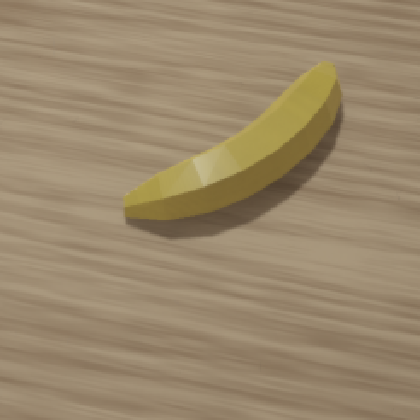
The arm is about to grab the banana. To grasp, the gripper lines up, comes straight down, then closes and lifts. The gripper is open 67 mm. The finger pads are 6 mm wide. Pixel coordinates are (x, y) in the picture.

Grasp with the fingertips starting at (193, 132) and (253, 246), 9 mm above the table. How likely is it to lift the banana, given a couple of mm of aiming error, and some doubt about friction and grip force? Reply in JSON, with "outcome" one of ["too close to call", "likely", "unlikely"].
{"outcome": "likely"}
